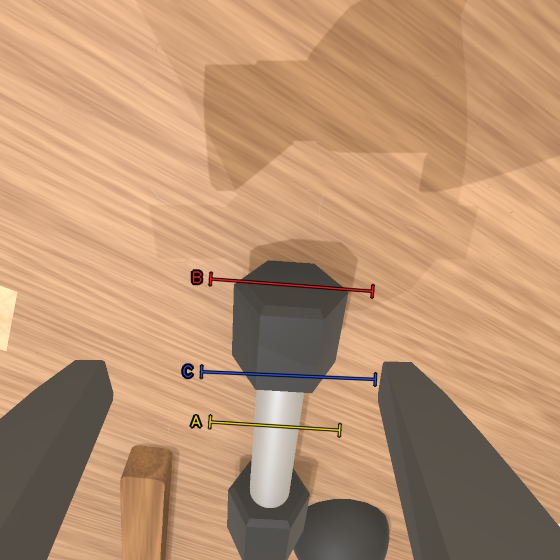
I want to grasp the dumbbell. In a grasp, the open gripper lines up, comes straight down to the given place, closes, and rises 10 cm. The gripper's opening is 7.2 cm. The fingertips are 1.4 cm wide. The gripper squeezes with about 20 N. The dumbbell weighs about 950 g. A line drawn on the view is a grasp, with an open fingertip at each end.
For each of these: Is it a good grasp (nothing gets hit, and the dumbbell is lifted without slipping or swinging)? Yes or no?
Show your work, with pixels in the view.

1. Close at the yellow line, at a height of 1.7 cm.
Open fingertips: (210, 421) and (339, 430)
Way in: clear.
The fingers overlap it by 1.7 cm from their tips.
Width at the pads: 2.3 cm
Once gripped, the pads press on it head-on.
Weight: about 950 g
Center of mass: (275, 432), 0.1 cm horizontally from the middle of where it's gripped
The pads can hold that.
Answer: Yes
